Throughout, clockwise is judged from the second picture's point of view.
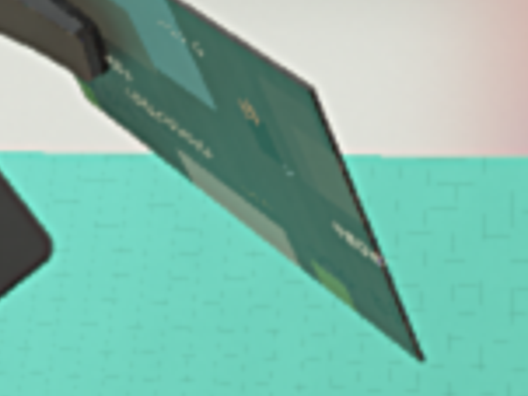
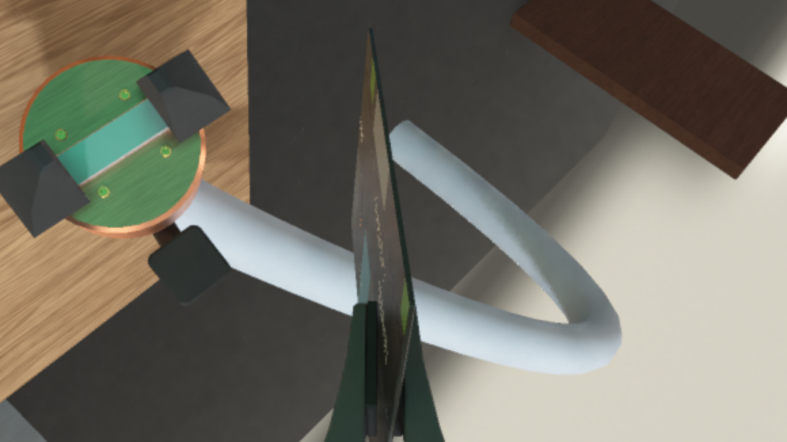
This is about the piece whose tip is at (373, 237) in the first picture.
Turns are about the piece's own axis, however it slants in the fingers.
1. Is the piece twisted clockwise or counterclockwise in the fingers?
clockwise
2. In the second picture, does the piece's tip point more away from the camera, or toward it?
away
